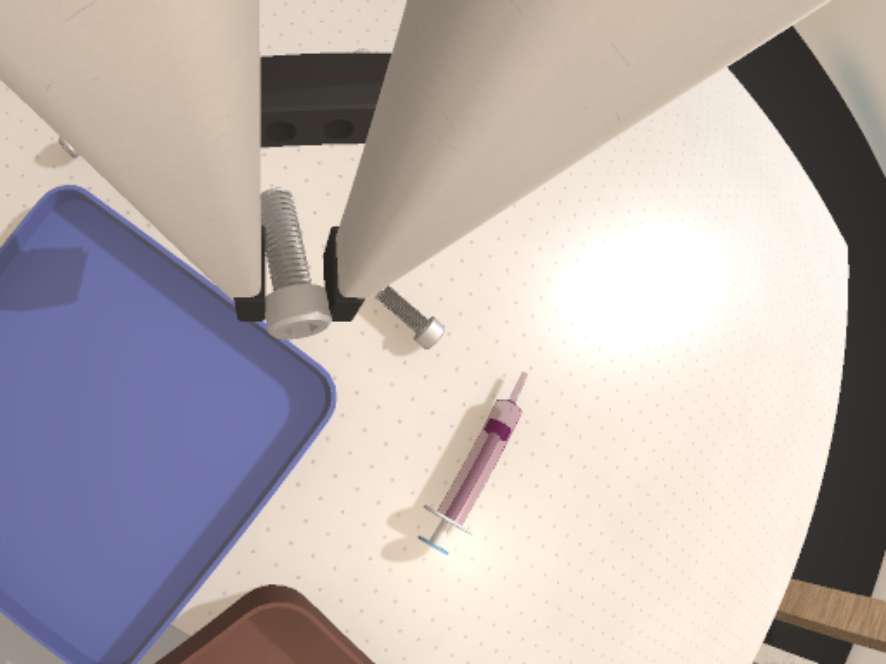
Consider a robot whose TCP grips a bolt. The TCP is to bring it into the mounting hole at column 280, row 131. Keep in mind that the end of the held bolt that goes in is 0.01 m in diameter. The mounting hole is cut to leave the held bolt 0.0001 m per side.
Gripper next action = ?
Swing the bolt's rear end 9° left and 3° to the far side, pivoting on its tip. Shift the bolt 2.0 mm right and 8.4 mm to the far side. Then guide it straight in.
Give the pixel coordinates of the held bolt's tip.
(274, 197)
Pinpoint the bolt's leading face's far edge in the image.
(274, 207)
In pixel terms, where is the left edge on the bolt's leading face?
(256, 200)
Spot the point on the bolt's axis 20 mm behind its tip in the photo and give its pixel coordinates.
(287, 263)
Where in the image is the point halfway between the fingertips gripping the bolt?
(294, 286)
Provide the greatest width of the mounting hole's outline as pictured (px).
33
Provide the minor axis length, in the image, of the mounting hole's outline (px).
20
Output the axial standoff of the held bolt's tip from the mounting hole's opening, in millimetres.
28.8
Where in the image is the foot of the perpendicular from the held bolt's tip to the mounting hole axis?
(281, 212)
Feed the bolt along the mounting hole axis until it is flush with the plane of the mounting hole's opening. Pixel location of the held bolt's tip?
(273, 115)
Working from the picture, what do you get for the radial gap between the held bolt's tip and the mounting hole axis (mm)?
8.6
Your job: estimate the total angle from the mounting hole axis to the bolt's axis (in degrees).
10
